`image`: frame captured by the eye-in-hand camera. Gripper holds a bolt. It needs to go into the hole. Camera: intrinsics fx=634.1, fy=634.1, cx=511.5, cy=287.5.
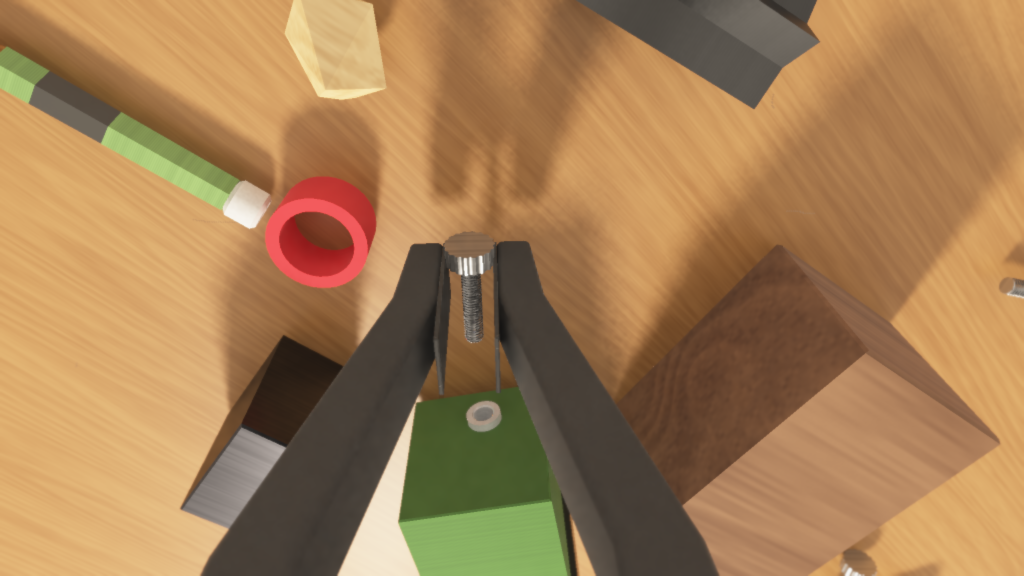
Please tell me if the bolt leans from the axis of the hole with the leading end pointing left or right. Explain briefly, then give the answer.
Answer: Leading end at (474, 337)
20 mm back along its center line: (470, 273)
If it were straight, that would be at (457, 271)
The difference has a component of 12.1 px right
At about 4.15 px/mm, that's 12.1 / 4.15 = 2.9 mm
Its back end leans asin(2.9 / 20) = 8° that way, so its leading end points left
So: Left
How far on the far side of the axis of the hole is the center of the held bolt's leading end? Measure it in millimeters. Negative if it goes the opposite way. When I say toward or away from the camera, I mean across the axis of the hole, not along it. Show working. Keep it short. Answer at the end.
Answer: Leading end at (474, 337), hole at (483, 412)
Gap along the axis ≈ 30.4 mm
Pushed straight in, it lands at (496, 422)
Its miss has a component of 12.4 px to the near side
Scale that way ≈ 2.38 px/mm
Offset = 12.4 / 2.38 = 5.2 mm
So: -5.2
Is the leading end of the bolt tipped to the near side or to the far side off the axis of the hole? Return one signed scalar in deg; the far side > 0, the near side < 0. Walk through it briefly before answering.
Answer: If it were straight, the bolt would be seen about 55° from end-on
It's seen about 50° from end-on
Its back end leans 55 - 50 = 5° to the near side, so its leading end points to the far side
So: 5
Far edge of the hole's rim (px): (481, 406)
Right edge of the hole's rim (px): (492, 410)
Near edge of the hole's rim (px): (484, 419)
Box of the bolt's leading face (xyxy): [465, 331, 483, 343]
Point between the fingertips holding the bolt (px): (471, 268)
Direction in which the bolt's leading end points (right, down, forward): [0.01, 0.81, 0.59]
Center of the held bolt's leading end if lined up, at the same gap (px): (460, 329)
